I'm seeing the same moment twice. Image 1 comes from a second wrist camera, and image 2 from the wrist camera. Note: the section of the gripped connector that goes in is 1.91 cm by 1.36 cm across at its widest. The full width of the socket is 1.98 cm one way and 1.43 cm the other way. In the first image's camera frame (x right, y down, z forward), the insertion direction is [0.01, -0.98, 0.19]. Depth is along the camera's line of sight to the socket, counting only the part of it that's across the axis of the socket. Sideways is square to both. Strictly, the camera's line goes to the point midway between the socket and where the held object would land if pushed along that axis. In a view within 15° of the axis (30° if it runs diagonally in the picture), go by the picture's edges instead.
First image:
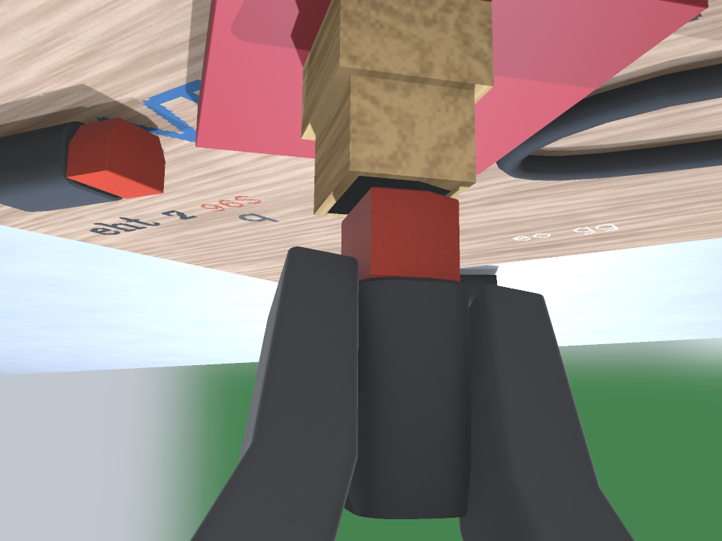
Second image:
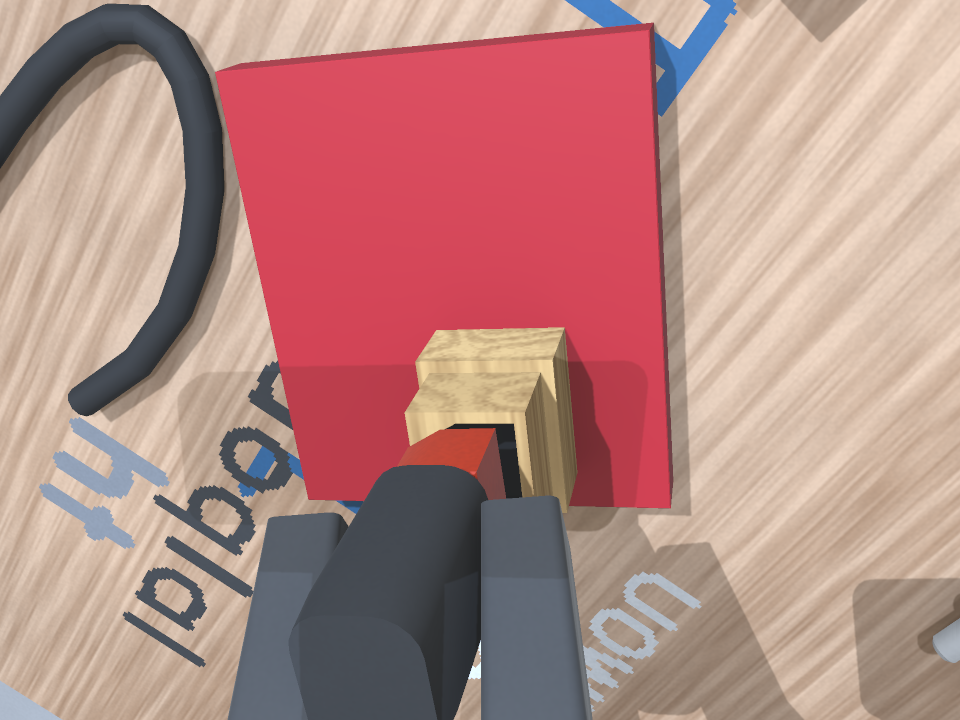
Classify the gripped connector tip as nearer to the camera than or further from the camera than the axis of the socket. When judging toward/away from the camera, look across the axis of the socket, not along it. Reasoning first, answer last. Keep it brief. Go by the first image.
The first image: tip at x=399, y=207, socket at x=388, y=200
The second image: tip at x=459, y=485, socket at x=473, y=482
Let g be the gap along the axis, d the offset away from the first image's camera, and s the offset to the right in the first image
s ≈ 1.7 mm
In the first image it looks 1.2 mm out along the axis: 0.96 g + 0.28 d = 1.2
In the second image it looks 1.1 mm out along the axis: 0.57 g - 0.59 d + 0.57 s = 1.1
Solving: g = 1.0 mm, d = 0.8 mm
So: further
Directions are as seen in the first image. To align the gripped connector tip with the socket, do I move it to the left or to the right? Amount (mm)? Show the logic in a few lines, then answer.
Tip at x=399, y=207, socket at x=388, y=200
Gap along the axis ≈ 1.0 mm
Pushed straight in, it lands at x=399, y=201
Its miss has a component of 11.3 px to the right
Scale that way ≈ 6.74 px/mm
Offset = 11.3 / 6.74 = 1.7 mm
So: left, 1.7 mm
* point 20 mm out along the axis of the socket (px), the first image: x=388, y=334
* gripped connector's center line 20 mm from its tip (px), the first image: x=399, y=342
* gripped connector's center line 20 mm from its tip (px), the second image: x=422, y=567
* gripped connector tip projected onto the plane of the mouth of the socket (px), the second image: x=461, y=481
